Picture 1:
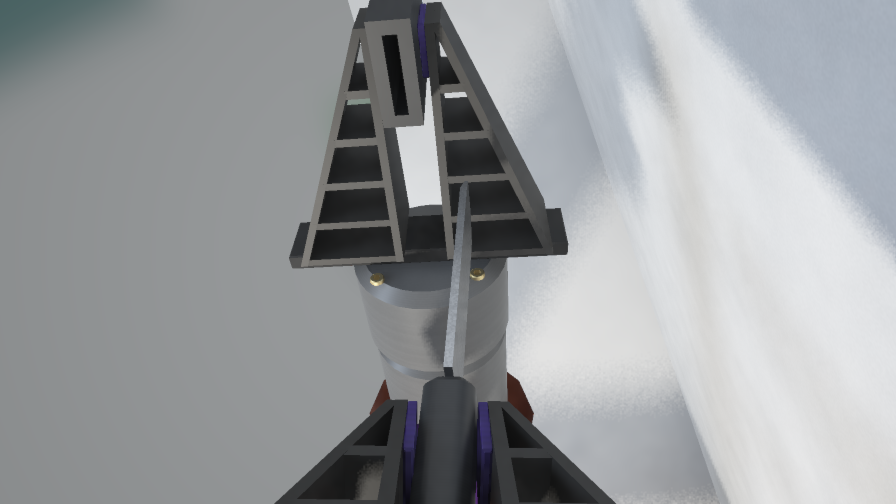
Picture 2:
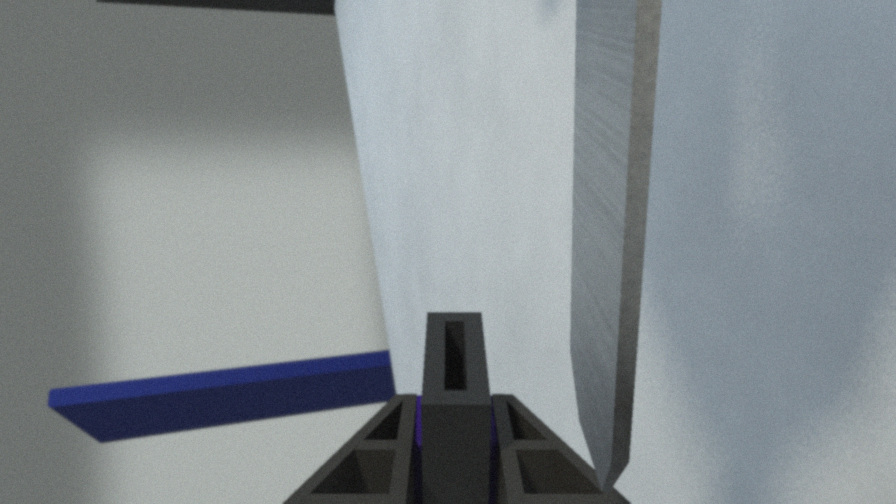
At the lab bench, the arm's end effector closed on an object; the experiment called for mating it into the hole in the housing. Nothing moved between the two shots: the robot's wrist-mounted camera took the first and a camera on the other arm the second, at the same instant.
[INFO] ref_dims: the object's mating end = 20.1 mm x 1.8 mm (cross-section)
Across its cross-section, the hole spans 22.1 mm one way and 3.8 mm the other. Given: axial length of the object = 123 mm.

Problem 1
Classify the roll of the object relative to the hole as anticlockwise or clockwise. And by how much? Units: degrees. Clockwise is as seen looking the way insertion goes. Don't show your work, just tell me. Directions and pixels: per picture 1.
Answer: 1° anticlockwise
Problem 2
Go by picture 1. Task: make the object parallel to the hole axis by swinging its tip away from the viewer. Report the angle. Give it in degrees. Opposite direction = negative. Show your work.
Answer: If it were straight, the object would be seen about 40° from end-on
It's seen about 40° from end-on
Its tail end leans 40 - 40 = 0°
So: 0
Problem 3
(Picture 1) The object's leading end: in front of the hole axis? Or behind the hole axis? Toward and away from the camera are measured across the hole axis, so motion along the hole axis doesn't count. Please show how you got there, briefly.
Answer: Picture 1: tip at x=467, y=197, hole at x=395, y=77
Picture 2: tip at x=593, y=453, hole at x=455, y=352
Let g be the gap along the axis, d the offset away from picture 1's camera, and s the offset to the right in picture 1
s ≈ 20.4 mm
In picture 1 it looks 28.6 mm out along the axis: 0.49 g + 0.87 d - 0.12 s = 28.6
In picture 2 it looks -11.7 mm out along the axis: 0.84 g - 0.54 d - 0.07 s = -11.7
Solving: g = 7.9 mm, d = 31.3 mm
So: Behind
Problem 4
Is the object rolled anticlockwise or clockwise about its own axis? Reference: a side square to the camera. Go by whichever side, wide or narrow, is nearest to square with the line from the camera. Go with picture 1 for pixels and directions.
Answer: Anticlockwise
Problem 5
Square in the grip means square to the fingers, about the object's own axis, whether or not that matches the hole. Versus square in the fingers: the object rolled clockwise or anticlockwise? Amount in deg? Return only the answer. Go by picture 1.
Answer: 6° anticlockwise
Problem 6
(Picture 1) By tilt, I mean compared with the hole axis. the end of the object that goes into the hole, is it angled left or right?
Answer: right
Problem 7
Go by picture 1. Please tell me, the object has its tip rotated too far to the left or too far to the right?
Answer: Too far to the right.
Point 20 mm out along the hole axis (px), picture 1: x=389, y=121
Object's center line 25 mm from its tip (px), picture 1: x=462, y=261
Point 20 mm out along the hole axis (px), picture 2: x=455, y=247
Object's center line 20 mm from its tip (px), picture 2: x=599, y=304
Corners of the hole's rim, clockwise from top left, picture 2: x=444, y=320, x=464, y=320, x=467, y=390, x=444, y=390
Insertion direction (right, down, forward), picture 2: [0.00, 0.92, 0.40]
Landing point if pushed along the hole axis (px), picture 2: x=587, y=503
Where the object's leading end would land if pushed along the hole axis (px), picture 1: x=467, y=180
